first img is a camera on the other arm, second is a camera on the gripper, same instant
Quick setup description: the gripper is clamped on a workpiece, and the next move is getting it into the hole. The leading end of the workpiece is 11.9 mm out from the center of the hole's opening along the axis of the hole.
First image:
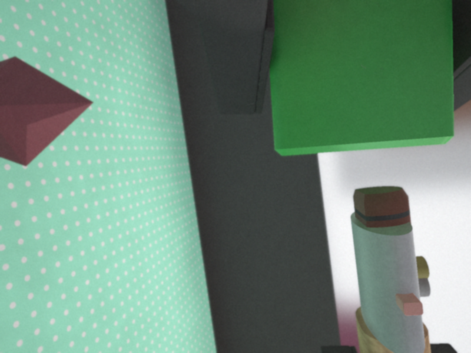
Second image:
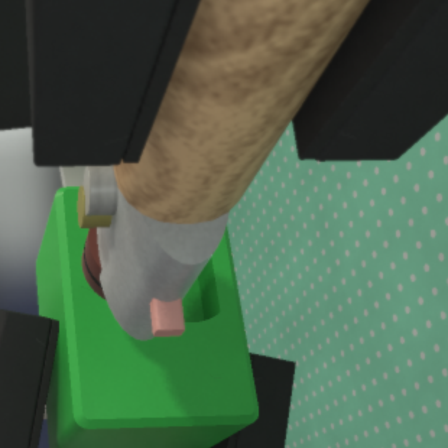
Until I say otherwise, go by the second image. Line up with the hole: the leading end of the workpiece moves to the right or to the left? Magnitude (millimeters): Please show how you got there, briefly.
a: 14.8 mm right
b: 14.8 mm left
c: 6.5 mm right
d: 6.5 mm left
Tip at (126, 268), hole at (186, 278)
Gap along the axis ≈ 11.9 mm
Pushed straight in, it lands at (111, 295)
Its miss has a component of 76.1 px to the left
Scale that way ≈ 5.13 px/mm
Offset = 76.1 / 5.13 = 14.8 mm
=> a
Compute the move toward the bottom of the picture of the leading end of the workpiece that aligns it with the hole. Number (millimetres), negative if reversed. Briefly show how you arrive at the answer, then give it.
Tip at (126, 268), hole at (186, 278)
Gap along the axis ≈ 11.9 mm
Pushed straight in, it lands at (111, 295)
Its miss has a component of 19.0 px toward the bottom of the picture
Scale that way ≈ 4.79 px/mm
Offset = 19.0 / 4.79 = 4.0 mm
=> -4.0
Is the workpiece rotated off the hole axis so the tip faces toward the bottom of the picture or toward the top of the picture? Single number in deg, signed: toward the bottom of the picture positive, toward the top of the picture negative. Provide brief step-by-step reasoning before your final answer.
Tip at (126, 268)
50 mm back along its center line: (203, 88)
If it were straight, that would be at (230, 81)
The difference has a component of 7.5 px toward the bottom of the picture
At about 7.39 px/mm, that's 7.5 / 7.39 = 1.0 mm
Its tail end leans asin(1.0 / 50) = 1° that way, so its tip points toward the top of the picture
=> -1
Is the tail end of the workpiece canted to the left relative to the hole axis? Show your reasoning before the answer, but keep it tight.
Tip at (126, 268)
50 mm back along its center line: (203, 88)
If it were straight, that would be at (230, 81)
The difference has a component of 27.3 px to the left
At about 8.72 px/mm, that's 27.3 / 8.72 = 3.1 mm
Its tail end leans asin(3.1 / 50) = 4° that way, so its tip points to the right
=> yes
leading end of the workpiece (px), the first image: (374, 189)
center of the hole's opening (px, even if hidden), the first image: (315, 150)
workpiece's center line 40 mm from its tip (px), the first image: (389, 328)
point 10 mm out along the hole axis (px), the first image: (317, 184)
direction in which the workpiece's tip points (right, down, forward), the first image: [-0.14, -0.99, -0.05]
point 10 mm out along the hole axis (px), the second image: (203, 255)
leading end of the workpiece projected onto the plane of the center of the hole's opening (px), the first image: (372, 146)
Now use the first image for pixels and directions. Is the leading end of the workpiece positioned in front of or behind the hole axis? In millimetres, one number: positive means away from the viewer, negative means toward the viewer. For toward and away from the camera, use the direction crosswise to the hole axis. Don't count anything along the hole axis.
-0.8
